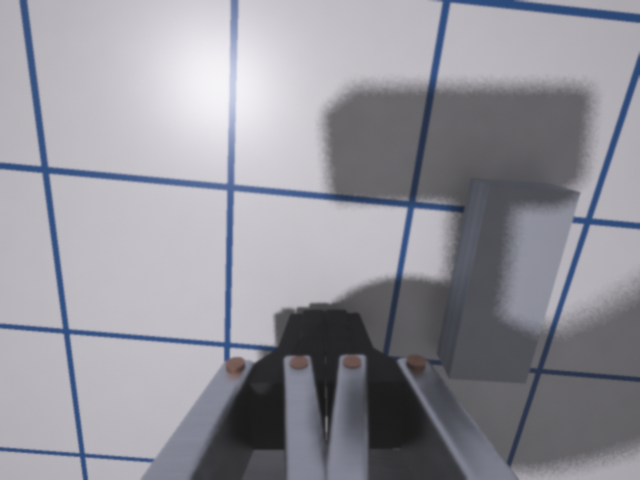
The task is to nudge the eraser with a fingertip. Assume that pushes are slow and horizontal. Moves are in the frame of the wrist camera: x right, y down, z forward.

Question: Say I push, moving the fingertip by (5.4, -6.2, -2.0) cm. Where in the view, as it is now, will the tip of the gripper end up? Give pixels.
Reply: (529, 126)

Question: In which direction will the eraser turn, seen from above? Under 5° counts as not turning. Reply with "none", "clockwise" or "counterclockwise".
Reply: clockwise
